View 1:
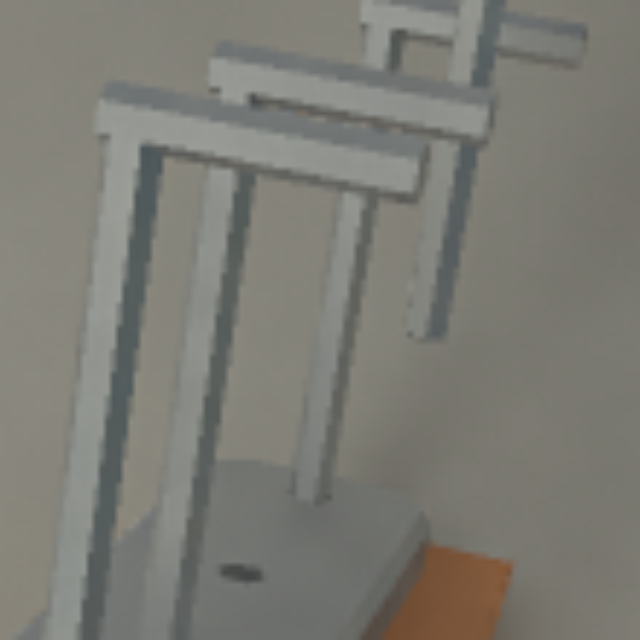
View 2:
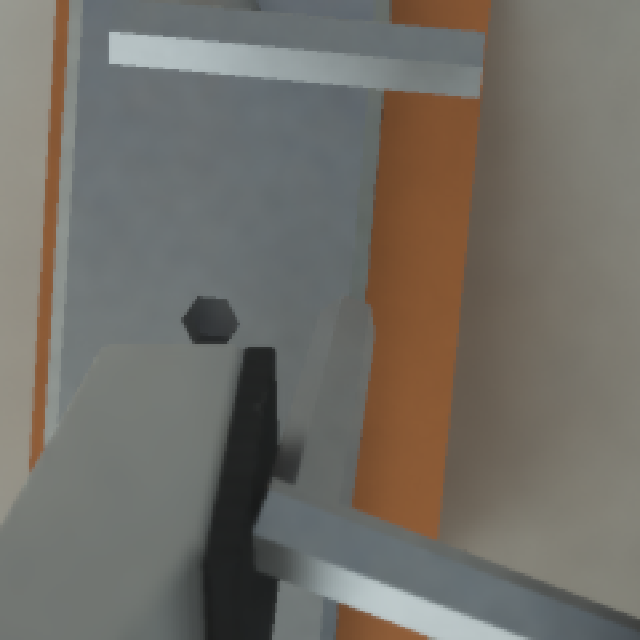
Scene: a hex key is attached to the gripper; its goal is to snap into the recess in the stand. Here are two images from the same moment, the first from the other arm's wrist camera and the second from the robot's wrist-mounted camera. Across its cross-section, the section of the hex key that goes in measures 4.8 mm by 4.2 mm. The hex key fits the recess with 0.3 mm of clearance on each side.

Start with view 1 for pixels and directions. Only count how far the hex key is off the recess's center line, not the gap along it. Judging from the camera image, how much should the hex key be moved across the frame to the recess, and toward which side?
14.5 mm toward the left
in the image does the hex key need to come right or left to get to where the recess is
left
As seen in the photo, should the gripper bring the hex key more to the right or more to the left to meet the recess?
It should bring it more to the left.
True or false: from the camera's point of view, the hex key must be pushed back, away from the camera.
False
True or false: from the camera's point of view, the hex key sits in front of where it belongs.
False
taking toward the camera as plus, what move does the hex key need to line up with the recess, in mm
+3.6 mm
